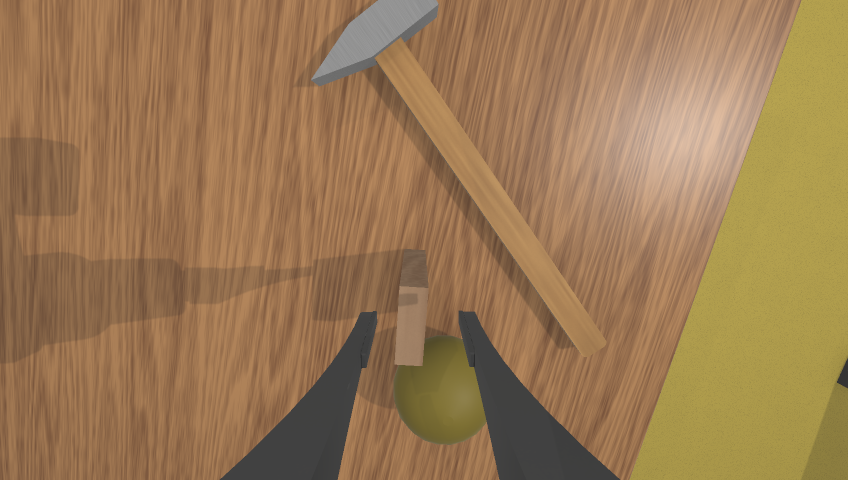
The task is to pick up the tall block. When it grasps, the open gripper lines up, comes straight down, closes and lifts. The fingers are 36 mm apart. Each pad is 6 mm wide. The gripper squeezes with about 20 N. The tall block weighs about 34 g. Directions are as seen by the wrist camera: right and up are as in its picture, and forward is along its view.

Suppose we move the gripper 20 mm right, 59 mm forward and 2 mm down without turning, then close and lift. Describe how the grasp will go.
A finger hits the tall block on the way in.
